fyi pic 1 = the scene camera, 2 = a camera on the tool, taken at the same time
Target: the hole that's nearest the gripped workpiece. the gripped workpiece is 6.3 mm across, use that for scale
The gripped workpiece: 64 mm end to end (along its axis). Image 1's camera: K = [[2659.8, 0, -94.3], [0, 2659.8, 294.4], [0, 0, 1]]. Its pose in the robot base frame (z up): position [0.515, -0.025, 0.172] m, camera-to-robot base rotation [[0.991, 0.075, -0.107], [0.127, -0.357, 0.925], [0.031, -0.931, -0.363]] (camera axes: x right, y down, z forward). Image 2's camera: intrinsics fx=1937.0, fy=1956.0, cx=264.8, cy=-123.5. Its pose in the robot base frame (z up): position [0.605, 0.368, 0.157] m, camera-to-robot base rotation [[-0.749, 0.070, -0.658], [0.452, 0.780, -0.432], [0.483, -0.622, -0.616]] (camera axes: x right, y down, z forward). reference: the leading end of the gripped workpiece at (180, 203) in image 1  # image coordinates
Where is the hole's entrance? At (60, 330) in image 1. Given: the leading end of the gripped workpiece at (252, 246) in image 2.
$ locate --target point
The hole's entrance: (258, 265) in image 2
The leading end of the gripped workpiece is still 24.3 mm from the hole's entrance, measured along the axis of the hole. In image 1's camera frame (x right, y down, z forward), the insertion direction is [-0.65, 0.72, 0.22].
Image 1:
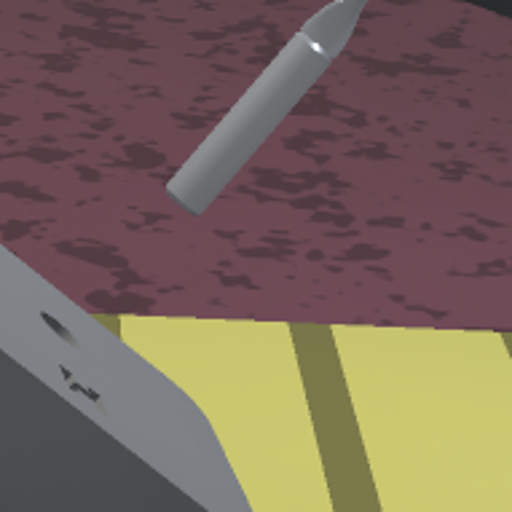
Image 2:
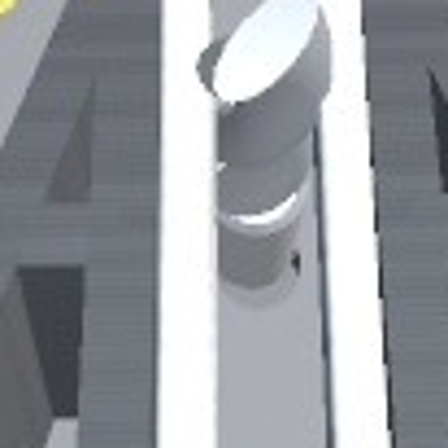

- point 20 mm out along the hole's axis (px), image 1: (156, 225)
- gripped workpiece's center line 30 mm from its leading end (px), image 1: (322, 37)
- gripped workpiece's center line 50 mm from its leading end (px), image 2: (261, 110)
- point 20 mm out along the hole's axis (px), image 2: (250, 228)
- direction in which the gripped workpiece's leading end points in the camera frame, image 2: [-0.02, 0.32, 0.95]
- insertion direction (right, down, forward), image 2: [0.03, 0.33, 0.94]
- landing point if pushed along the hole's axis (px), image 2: (260, 290)
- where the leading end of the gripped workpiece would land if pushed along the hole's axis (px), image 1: (63, 329)
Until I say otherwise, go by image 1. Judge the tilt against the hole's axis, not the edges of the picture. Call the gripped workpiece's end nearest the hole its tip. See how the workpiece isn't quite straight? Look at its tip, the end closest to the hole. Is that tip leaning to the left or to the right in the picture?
Right
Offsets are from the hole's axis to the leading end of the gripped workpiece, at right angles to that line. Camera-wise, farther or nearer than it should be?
Farther
